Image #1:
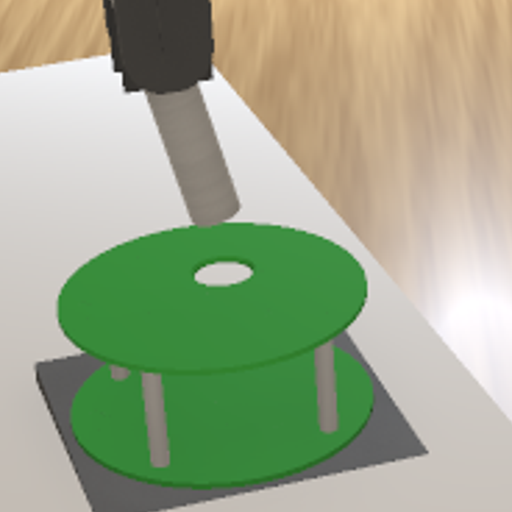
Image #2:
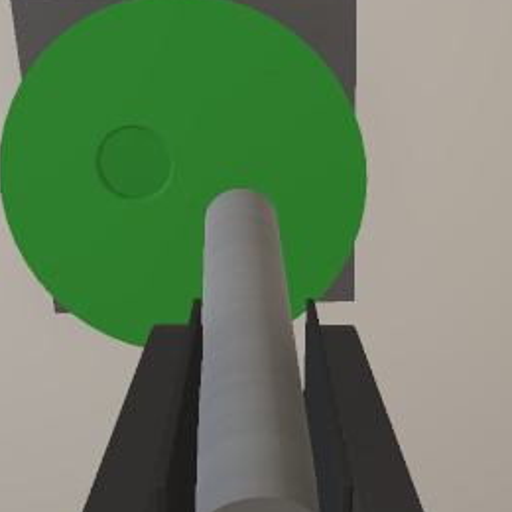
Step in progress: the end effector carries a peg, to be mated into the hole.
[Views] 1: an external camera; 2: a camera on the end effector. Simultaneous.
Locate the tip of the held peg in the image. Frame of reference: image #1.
(215,211)

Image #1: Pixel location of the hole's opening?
(222,270)

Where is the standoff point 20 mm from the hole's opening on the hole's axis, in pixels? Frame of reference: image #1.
(216,204)

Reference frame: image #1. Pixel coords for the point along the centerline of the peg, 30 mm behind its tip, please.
(180,112)

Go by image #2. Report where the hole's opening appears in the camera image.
(134,164)

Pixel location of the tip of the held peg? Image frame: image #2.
(241,220)

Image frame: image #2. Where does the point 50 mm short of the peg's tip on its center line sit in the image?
(252,414)

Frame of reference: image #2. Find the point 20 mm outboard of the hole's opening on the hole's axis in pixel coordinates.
(119,184)

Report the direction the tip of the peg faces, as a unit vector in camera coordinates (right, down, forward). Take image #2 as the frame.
[-0.06, -0.53, 0.85]

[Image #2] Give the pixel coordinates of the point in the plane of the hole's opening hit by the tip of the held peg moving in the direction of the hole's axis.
(241,185)

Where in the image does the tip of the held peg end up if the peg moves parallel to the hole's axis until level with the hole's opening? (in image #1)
(224,312)

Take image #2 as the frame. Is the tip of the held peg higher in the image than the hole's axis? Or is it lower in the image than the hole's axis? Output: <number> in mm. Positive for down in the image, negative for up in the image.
4.9

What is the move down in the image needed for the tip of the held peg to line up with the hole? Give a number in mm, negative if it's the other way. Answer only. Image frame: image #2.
-4.9

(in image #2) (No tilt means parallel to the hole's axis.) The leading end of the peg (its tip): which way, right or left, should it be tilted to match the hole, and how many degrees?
Right, 2°

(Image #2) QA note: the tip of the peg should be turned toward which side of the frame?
Right

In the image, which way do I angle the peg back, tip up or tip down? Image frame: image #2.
Tip down

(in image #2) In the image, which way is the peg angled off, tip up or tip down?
Tip up

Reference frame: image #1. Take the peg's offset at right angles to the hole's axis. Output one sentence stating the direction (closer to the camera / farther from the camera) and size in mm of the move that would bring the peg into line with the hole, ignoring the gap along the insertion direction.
Move it 24.3 mm farther from the camera.

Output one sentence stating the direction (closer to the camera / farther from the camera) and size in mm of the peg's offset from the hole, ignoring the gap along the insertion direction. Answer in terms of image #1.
The peg is 24.3 mm closer to the camera.
